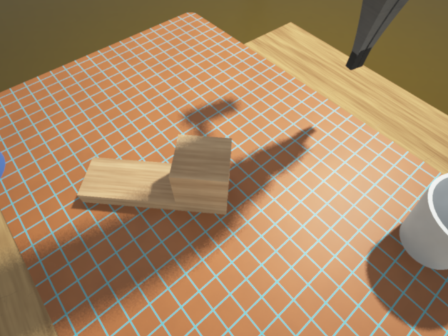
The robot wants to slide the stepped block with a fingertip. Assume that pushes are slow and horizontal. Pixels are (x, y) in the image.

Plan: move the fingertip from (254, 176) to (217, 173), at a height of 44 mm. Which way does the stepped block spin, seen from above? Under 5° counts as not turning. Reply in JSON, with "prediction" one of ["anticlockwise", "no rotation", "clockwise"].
{"prediction": "no rotation"}
